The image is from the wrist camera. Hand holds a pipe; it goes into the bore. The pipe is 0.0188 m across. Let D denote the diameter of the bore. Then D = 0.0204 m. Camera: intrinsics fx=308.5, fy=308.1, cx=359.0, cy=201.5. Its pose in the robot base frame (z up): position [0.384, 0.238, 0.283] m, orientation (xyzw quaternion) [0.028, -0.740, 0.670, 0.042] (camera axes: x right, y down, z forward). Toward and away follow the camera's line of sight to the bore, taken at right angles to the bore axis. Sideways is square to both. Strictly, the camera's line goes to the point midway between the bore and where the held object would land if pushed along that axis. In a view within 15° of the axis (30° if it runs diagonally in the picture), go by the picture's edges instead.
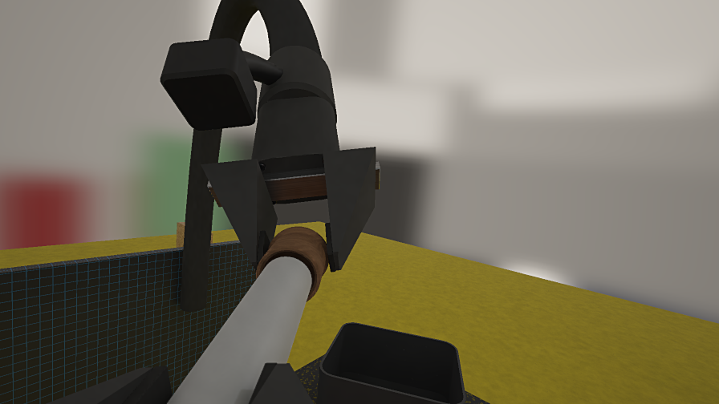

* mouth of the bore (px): (288, 277)
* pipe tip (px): (286, 280)
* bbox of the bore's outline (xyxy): [261, 252, 314, 301]
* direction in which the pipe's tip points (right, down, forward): [-0.01, -0.20, 0.98]
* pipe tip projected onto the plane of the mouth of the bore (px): (288, 277)
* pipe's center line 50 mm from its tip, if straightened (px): (235, 382)

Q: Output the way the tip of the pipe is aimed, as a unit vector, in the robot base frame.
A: [0.00, -0.99, 0.10]

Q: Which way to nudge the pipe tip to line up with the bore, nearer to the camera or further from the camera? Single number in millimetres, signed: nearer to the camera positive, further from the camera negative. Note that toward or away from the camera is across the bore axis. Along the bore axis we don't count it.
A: 0

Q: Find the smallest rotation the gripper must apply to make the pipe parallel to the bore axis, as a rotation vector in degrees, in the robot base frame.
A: [0, 0, 0]

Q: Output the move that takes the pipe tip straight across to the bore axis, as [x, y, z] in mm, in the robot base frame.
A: [0.0, 0.0, 0.0]
